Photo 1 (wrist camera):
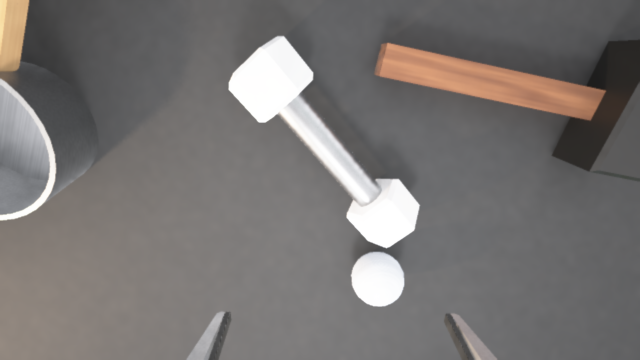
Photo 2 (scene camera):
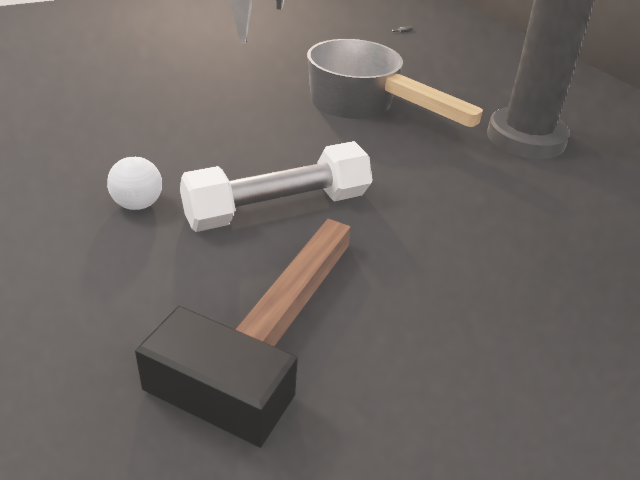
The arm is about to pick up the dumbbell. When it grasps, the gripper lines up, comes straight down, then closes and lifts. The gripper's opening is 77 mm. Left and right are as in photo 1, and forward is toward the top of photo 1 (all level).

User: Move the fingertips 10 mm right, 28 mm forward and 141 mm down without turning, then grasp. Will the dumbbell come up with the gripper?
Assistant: No

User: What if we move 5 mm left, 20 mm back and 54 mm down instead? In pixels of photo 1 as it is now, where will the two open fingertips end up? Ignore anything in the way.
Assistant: (252, 265) and (392, 266)

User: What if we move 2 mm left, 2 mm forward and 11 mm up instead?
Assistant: (216, 337) and (451, 338)

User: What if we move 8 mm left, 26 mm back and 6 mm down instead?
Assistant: (223, 352) and (409, 353)

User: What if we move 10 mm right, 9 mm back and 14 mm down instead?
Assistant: (267, 305) and (452, 307)
